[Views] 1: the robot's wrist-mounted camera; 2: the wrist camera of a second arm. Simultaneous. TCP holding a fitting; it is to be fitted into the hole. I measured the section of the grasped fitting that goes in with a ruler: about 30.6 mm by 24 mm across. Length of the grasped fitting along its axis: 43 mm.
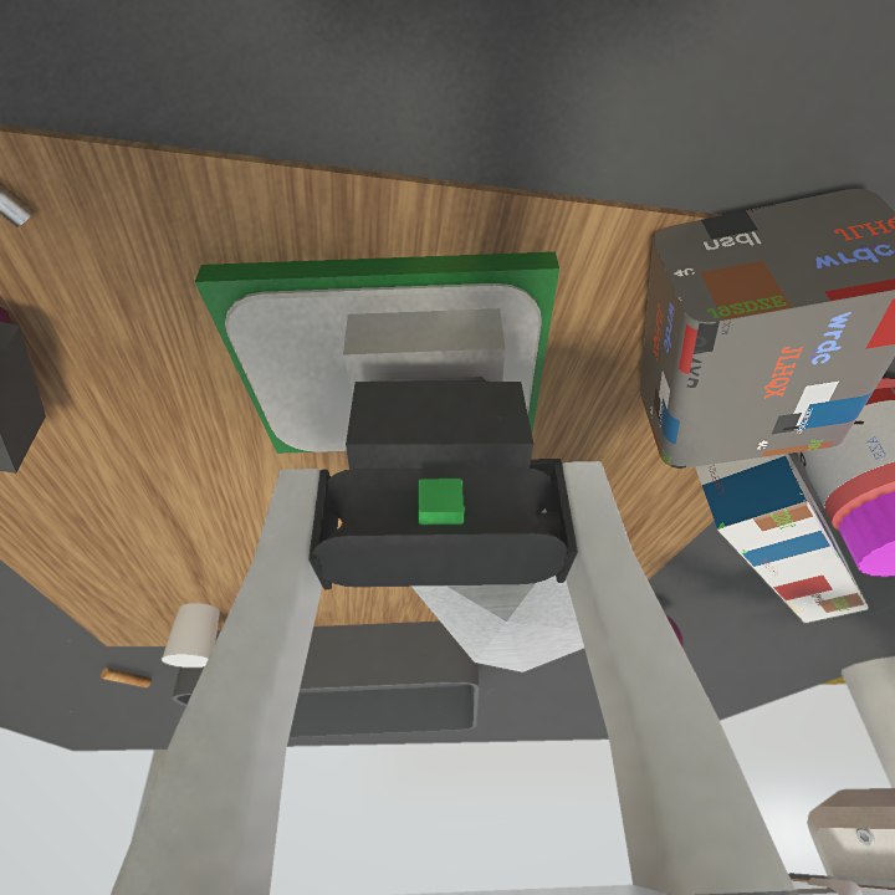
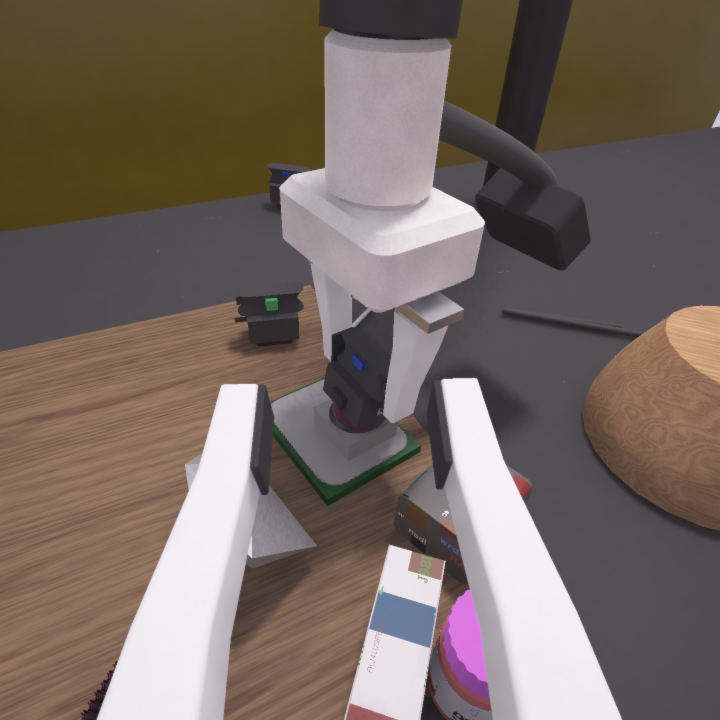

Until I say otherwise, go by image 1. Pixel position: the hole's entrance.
(428, 404)
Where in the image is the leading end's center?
(437, 408)
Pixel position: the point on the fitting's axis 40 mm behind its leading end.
(440, 549)
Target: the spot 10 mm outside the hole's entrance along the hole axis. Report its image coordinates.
(429, 437)
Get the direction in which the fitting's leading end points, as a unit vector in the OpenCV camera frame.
[-0.04, -0.70, 0.72]
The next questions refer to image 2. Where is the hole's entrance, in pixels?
(355, 413)
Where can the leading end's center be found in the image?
(358, 413)
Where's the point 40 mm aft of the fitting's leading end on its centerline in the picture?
(372, 355)
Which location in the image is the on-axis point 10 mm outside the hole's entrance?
(356, 400)
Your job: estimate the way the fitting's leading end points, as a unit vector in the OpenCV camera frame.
[-0.18, 0.81, 0.55]
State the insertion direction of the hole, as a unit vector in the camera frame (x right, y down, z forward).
[-0.05, 0.77, 0.64]
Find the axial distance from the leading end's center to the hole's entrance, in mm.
1.6 mm
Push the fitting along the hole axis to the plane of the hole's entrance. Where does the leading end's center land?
(358, 415)
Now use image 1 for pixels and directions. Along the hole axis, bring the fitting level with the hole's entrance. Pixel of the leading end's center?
(437, 403)
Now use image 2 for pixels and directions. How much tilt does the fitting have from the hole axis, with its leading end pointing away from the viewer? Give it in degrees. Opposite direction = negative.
-5.9
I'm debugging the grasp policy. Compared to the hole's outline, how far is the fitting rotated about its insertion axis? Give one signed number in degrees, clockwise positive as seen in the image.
2.9°
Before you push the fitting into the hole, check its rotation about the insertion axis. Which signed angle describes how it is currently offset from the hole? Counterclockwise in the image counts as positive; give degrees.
-2.9°
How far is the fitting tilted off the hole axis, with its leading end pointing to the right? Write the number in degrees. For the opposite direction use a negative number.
-7.5
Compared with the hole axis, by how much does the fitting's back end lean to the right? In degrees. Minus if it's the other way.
7.5
